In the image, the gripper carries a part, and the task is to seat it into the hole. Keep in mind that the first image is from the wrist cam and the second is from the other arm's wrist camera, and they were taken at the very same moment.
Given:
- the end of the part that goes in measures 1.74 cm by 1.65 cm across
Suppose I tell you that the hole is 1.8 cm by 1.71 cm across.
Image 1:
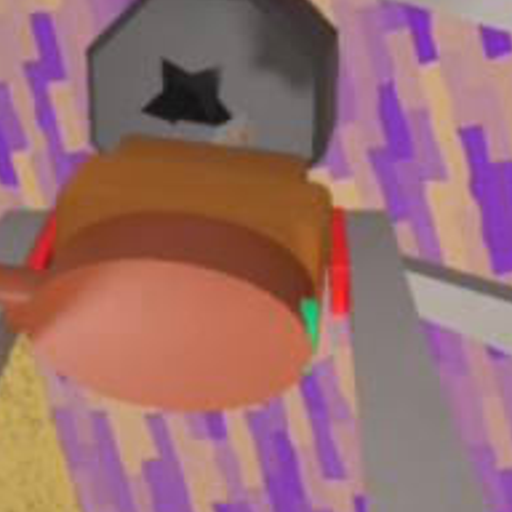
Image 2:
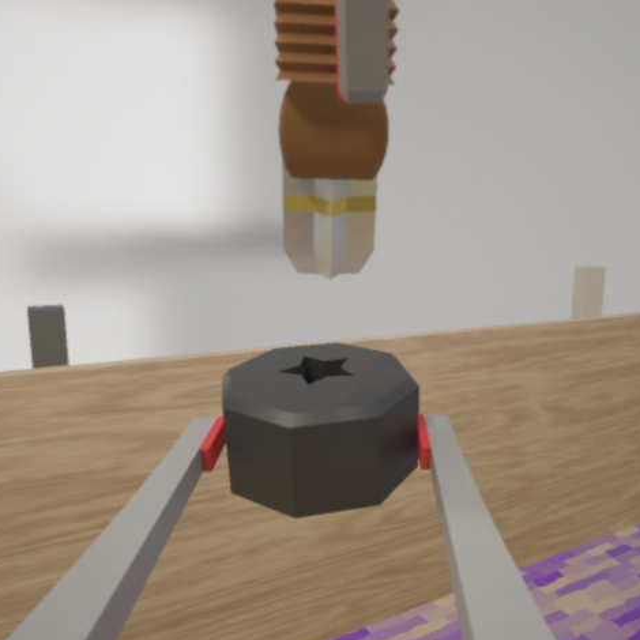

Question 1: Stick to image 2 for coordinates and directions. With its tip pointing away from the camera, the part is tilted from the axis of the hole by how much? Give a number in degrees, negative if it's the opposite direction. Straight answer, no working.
5
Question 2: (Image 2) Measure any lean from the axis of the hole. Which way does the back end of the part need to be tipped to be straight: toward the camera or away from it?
The back end needs to be tipped away from the camera.
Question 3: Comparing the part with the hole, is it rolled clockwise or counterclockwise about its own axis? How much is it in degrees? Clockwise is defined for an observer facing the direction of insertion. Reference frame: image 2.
16 degrees counterclockwise
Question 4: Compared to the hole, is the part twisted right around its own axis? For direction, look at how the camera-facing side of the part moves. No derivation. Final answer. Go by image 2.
yes
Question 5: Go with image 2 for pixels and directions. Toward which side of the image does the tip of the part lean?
Left
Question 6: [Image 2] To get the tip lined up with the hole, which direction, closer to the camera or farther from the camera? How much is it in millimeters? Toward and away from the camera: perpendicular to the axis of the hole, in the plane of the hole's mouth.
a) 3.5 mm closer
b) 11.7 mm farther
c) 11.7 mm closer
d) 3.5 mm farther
b
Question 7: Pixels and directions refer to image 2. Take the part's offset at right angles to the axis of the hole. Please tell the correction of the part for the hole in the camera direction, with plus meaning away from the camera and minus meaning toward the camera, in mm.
+11.7 mm
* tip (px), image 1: (227,150)
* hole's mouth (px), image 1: (189,102)
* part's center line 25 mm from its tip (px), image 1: (207,211)
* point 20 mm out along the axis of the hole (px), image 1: (160,140)
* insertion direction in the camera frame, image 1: [0.15, -0.25, 0.96]
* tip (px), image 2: (328,270)
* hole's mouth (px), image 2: (318,368)
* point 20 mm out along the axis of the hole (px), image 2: (314,284)
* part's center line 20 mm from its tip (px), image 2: (329,166)
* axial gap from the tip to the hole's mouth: 25.7 mm
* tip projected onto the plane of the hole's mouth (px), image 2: (332,388)
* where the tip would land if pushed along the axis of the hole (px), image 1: (257,99)
